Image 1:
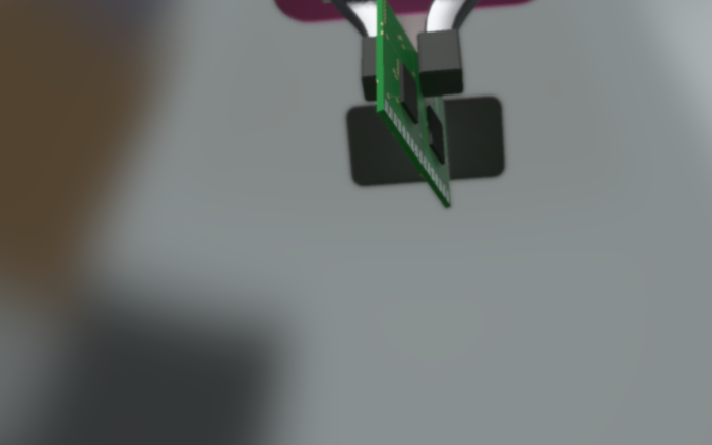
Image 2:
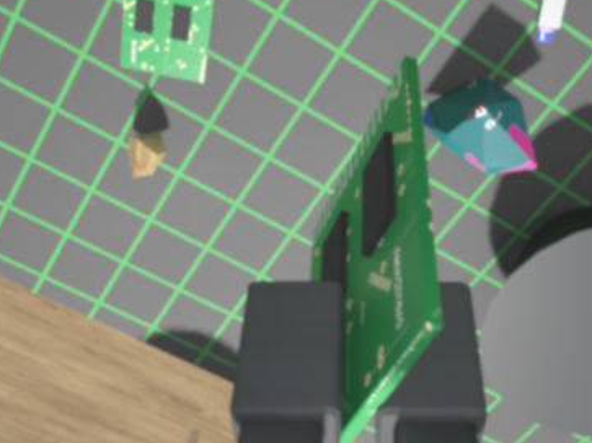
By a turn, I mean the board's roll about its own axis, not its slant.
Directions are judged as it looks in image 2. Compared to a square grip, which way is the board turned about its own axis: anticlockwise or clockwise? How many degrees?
clockwise, 22 degrees
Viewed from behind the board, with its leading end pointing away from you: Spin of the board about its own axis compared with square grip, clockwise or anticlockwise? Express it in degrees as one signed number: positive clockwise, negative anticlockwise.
+22
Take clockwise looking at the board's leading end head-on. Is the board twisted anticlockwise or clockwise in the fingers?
anticlockwise
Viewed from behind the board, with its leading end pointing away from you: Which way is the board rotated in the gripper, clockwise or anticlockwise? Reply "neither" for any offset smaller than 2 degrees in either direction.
clockwise
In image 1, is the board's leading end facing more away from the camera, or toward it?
toward
